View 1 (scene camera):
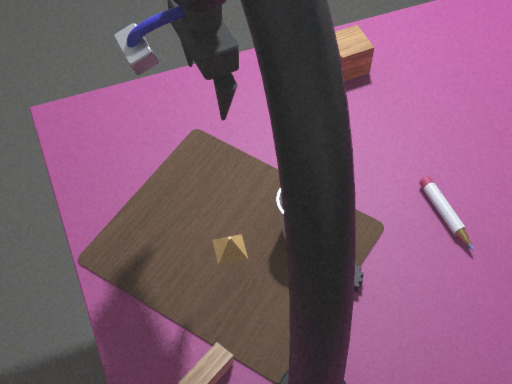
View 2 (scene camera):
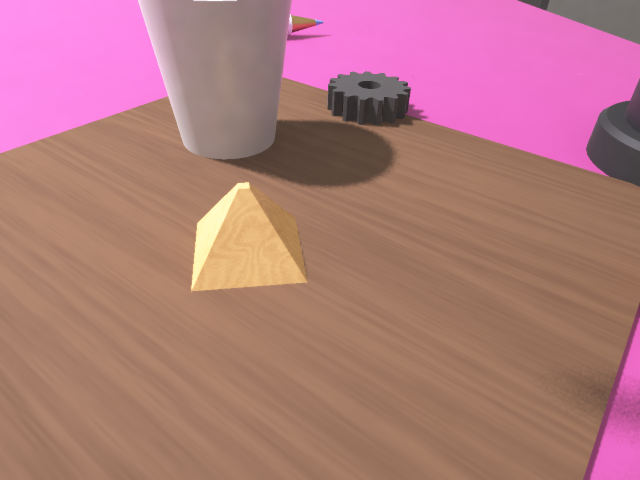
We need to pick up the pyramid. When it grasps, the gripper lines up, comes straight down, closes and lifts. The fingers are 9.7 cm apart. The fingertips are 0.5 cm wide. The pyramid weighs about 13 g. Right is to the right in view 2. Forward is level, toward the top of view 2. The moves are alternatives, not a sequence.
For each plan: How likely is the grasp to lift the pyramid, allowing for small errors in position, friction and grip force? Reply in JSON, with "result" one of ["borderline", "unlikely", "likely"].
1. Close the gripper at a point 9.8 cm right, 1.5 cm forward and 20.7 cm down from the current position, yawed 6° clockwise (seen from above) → {"result": "borderline"}
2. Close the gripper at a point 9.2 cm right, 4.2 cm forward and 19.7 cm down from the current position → {"result": "unlikely"}
